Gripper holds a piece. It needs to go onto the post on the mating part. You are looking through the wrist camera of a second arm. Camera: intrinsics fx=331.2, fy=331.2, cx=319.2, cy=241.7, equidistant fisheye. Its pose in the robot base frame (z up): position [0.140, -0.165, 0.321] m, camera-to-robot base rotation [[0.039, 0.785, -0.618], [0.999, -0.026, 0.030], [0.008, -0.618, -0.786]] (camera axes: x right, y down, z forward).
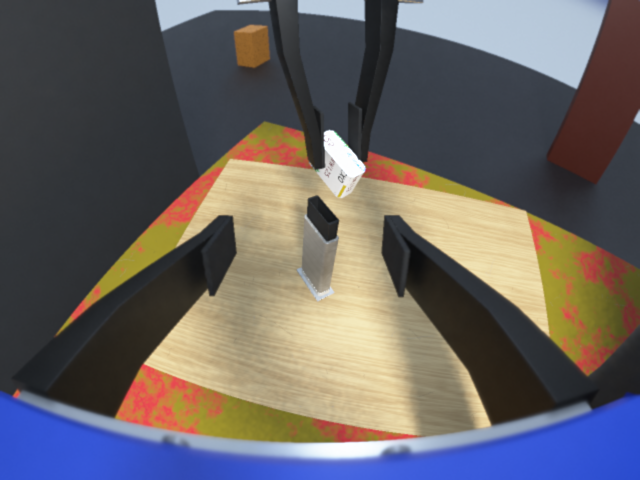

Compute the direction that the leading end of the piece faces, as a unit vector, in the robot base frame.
[-0.27, -0.21, -0.94]
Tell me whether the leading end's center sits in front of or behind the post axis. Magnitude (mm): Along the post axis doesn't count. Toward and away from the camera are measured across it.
Behind, 5.7 mm
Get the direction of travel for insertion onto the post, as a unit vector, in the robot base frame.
[0.04, -0.07, -1.00]
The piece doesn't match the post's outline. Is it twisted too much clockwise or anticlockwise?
anticlockwise
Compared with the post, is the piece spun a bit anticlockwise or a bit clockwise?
anticlockwise
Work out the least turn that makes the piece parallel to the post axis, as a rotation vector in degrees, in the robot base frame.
[8, -18, 1]
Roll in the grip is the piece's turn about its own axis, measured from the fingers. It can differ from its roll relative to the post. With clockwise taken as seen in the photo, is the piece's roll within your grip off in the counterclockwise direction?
Yes
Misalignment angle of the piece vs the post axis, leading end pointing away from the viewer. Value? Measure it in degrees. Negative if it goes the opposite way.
17
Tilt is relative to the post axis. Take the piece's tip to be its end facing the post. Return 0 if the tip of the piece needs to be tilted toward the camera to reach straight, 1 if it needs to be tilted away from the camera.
0
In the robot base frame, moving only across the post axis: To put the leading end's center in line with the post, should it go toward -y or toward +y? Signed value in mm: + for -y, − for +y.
3.6
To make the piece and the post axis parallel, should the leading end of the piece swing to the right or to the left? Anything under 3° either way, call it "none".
Right
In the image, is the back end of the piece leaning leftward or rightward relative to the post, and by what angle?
Rightward, 11°
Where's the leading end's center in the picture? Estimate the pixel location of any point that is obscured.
[330, 175]
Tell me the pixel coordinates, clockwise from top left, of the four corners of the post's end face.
[307, 198], [317, 194], [340, 220], [329, 225]
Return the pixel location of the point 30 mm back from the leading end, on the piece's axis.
[340, 153]
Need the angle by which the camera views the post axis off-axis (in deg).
46°
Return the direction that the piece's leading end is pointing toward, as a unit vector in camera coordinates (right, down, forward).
[-0.23, 0.38, 0.90]
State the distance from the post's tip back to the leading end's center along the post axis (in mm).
33.6 mm
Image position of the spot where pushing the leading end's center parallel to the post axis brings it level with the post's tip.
[326, 205]
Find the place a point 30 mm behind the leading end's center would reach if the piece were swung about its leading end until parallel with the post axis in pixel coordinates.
[334, 144]
